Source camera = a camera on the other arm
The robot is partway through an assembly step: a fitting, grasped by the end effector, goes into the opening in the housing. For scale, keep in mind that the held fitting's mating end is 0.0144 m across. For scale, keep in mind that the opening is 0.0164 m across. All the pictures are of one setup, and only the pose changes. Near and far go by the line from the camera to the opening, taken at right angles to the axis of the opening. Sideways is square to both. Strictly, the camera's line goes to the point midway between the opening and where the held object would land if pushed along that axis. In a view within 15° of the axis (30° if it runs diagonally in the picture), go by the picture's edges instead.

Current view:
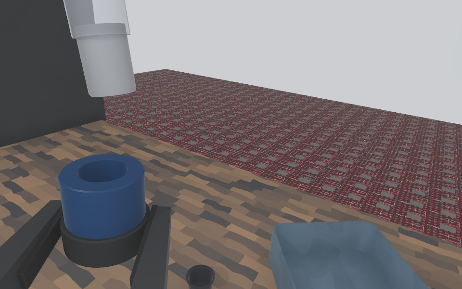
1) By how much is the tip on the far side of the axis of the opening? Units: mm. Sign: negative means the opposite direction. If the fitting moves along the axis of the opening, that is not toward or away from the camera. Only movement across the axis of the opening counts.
0.0

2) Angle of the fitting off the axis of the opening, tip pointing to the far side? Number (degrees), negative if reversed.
-8.0

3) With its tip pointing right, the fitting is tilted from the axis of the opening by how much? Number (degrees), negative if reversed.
7.2

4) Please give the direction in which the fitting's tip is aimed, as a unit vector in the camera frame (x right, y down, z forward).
[0.08, 0.95, 0.31]

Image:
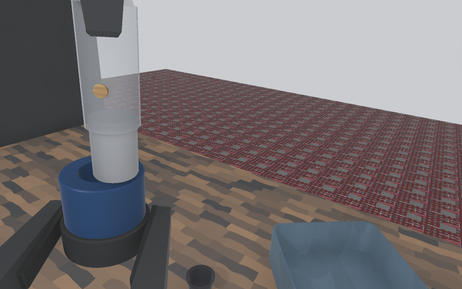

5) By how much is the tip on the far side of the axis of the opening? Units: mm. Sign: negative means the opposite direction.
-5.3

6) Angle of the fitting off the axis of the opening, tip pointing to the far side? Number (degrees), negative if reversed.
0.0

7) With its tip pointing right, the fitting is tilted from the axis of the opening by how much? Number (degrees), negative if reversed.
0.0

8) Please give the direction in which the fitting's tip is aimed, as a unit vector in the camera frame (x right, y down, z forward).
[-0.09, 0.92, 0.39]

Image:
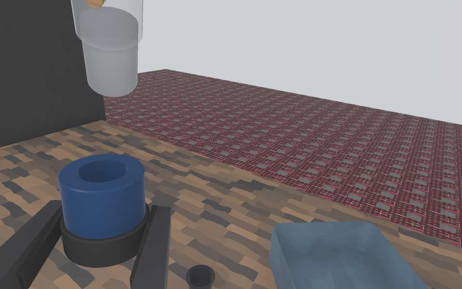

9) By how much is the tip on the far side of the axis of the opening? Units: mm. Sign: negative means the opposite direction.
-2.0

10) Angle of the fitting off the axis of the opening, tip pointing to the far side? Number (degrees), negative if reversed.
28.1

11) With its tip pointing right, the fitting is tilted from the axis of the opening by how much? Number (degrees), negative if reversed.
0.7

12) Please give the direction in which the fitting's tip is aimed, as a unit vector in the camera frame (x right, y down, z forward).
[-0.24, 0.62, 0.75]

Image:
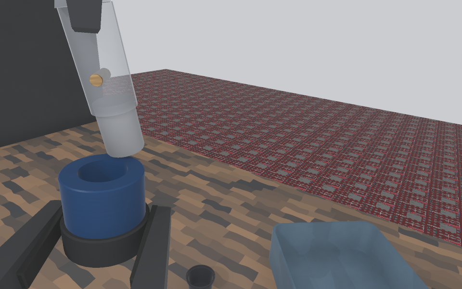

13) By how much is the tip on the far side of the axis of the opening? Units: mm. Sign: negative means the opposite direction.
13.7

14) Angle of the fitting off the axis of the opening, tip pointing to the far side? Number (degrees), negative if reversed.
0.8

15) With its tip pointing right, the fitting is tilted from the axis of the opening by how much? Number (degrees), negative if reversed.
11.2

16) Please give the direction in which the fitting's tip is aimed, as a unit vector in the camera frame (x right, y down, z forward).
[0.09, 0.88, 0.46]

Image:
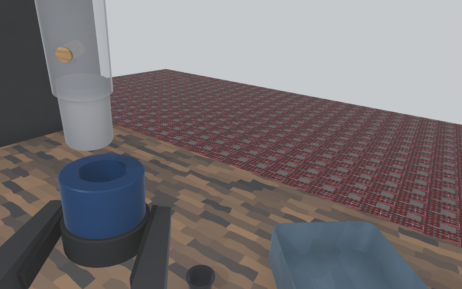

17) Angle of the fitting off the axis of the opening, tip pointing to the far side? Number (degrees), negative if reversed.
7.0

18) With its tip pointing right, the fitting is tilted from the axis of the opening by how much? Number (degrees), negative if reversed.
1.6

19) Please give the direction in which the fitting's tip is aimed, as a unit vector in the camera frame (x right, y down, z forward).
[-0.11, 0.86, 0.50]
